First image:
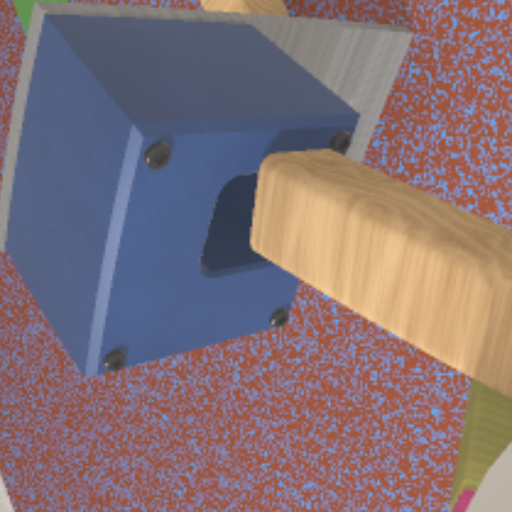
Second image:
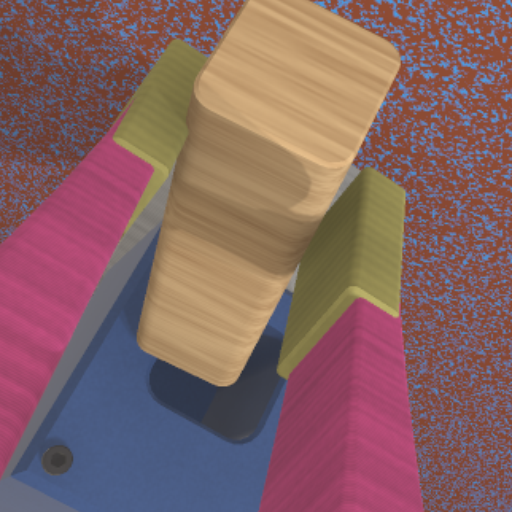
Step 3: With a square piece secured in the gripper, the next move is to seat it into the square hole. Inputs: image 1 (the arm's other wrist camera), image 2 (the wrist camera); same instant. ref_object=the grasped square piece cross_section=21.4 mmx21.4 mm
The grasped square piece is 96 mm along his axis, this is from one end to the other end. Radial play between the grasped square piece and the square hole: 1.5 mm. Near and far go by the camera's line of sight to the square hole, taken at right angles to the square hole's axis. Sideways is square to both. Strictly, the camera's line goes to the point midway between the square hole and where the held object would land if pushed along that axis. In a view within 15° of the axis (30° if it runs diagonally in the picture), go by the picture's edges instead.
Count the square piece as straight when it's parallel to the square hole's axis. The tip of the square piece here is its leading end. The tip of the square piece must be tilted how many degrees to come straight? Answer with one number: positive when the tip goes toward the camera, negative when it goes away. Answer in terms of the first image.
+9°
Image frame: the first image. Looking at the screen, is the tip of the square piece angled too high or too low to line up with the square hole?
Too low
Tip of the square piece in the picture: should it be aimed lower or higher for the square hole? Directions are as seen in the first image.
higher
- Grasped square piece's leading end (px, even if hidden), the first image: [292, 199]
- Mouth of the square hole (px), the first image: [257, 222]
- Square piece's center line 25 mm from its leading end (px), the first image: [374, 242]
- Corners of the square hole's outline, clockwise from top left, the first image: [226, 179], [316, 170], [285, 260], [198, 277]
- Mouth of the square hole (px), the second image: [224, 363]
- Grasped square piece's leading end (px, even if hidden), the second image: [205, 321]
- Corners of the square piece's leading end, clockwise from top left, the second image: [183, 257], [274, 300], [229, 389], [133, 344]
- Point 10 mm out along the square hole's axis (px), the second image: [242, 354]
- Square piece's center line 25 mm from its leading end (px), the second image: [223, 276]
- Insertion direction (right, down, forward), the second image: [-0.52, 0.35, 0.78]
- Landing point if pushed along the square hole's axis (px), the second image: [199, 325]
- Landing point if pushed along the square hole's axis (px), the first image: [282, 189]
